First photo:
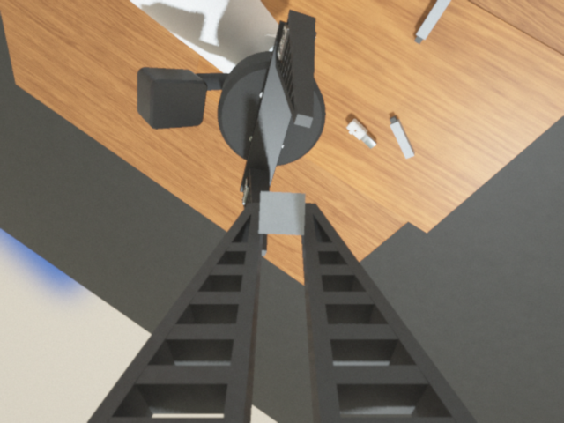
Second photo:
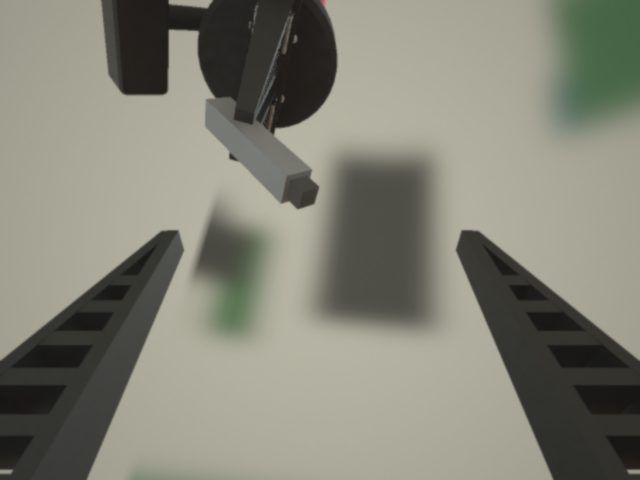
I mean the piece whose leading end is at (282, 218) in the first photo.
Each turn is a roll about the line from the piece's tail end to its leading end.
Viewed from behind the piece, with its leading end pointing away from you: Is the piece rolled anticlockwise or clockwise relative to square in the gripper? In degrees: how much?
clockwise, 3 deg
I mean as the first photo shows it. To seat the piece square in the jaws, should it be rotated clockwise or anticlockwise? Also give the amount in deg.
anticlockwise, 3 deg
